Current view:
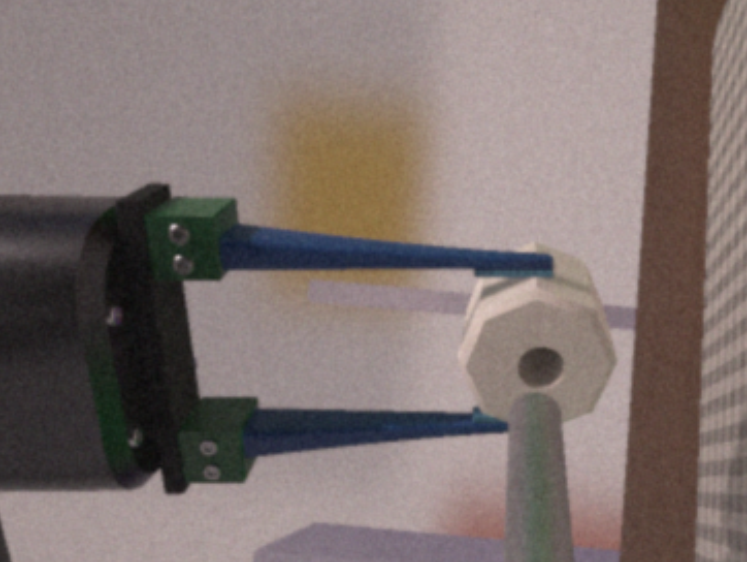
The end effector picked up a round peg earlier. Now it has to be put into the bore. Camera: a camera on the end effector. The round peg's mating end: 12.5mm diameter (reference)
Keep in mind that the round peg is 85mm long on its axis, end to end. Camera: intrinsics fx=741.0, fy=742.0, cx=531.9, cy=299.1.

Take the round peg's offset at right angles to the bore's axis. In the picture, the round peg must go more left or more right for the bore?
More right

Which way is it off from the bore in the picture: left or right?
Left
